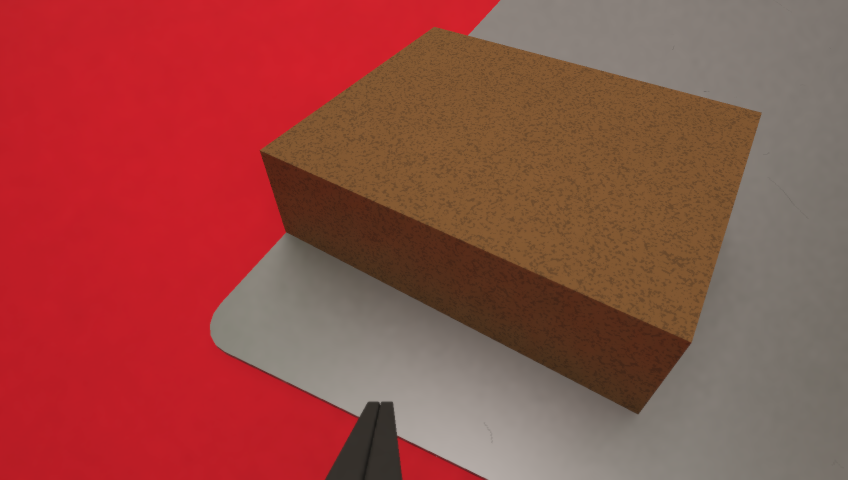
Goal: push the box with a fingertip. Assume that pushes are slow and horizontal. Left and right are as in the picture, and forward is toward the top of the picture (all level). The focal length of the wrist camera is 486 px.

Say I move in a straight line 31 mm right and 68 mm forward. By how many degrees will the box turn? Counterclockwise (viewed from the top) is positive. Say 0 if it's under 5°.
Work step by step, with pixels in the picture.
The push goes from (381, 434) to (495, 212).
In the picture, it goes mostly up.
The center of mass is at (512, 175).
The push's line passes through the center of mass.
Pushing up, through the center of mass, slides it with almost no turn.
Answer: 0

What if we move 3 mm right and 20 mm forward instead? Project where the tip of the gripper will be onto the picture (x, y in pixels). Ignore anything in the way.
(398, 350)

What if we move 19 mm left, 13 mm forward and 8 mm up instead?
(295, 362)
